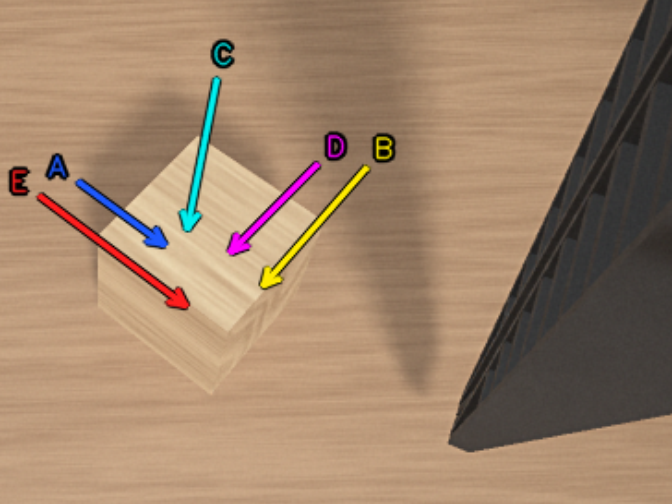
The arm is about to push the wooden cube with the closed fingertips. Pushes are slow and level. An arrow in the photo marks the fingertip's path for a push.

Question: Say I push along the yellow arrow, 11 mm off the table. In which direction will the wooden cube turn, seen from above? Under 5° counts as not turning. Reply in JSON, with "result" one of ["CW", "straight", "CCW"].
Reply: {"result": "CW"}
